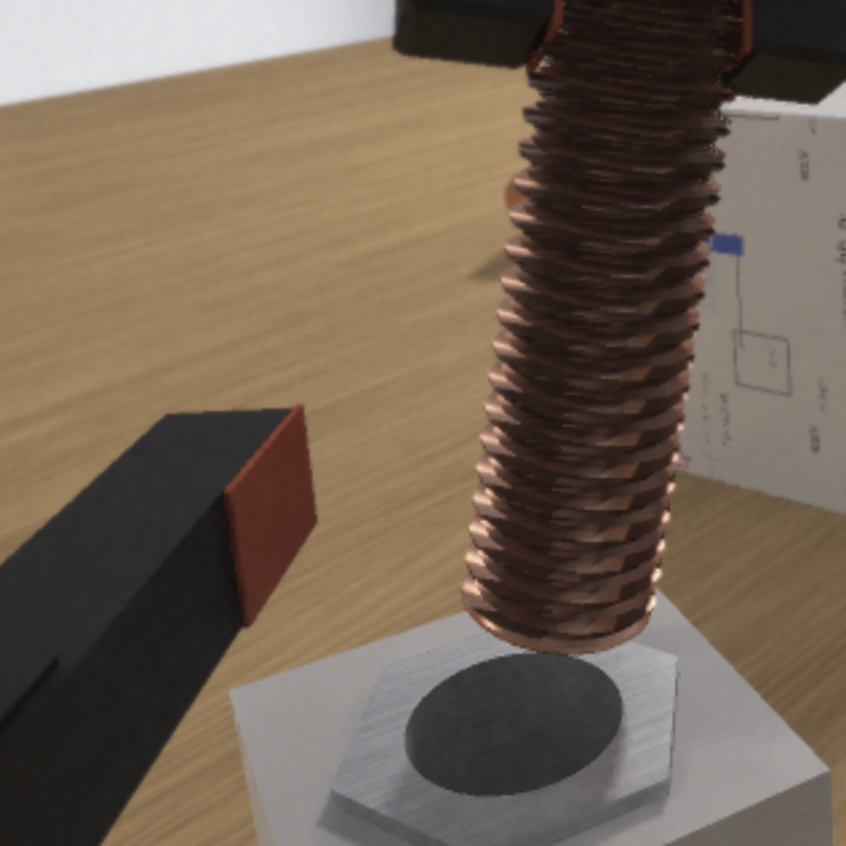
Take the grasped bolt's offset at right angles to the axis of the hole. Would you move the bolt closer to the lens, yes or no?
Yes
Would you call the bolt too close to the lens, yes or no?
No
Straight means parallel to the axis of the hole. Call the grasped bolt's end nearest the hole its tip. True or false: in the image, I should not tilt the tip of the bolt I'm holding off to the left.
True
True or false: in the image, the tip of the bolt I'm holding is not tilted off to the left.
False
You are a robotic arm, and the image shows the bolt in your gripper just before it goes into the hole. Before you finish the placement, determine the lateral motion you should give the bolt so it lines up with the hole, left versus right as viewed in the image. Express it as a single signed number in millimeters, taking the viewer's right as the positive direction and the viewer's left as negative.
-5.4 mm
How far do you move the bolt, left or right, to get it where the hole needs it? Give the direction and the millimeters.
5.4 mm left
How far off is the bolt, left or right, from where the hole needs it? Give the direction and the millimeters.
5.4 mm right
